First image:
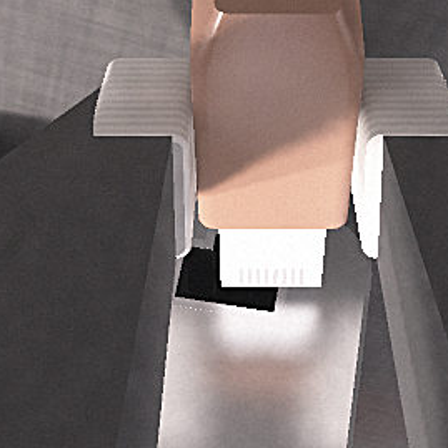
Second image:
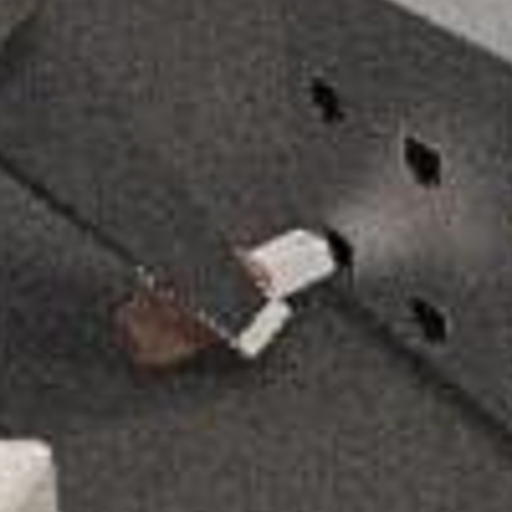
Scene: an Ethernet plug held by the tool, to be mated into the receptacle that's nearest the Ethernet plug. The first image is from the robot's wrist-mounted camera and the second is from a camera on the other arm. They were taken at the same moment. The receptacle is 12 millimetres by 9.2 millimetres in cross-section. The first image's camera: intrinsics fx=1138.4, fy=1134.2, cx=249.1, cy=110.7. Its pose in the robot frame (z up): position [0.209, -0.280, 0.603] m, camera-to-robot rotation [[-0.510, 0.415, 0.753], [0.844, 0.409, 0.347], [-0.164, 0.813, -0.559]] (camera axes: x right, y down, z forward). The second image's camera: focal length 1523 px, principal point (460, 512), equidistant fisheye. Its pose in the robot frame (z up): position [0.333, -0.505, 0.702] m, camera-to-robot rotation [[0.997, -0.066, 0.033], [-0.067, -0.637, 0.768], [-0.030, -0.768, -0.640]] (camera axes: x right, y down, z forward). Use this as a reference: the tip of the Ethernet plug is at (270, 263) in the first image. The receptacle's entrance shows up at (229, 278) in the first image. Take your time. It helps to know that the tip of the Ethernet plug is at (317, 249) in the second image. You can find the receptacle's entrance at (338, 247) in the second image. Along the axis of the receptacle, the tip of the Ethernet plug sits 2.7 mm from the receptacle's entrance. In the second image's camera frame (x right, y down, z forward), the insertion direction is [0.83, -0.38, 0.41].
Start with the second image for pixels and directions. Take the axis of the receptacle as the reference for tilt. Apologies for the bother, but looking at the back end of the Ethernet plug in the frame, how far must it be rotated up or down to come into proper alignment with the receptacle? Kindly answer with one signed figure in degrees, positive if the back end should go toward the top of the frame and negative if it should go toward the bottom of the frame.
+6°
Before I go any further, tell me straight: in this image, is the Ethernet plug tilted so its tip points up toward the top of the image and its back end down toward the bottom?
Yes
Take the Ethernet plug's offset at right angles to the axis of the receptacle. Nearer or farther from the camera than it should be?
farther
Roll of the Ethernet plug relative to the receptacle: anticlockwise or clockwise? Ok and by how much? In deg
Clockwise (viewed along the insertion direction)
anticlockwise, 9°
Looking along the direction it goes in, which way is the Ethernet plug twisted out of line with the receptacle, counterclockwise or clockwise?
It's twisted 9° counterclockwise out of line.
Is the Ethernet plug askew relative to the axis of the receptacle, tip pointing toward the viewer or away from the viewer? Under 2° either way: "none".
none
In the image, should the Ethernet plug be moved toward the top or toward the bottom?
Bottom
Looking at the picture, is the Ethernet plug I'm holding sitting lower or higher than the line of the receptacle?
higher
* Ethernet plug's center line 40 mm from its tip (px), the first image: (276, 27)
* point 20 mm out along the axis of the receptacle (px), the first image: (229, 195)
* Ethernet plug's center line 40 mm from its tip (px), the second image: (153, 330)
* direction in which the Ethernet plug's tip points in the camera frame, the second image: [0.80, -0.47, 0.37]
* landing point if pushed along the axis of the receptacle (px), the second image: (328, 245)
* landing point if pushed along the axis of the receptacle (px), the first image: (269, 273)
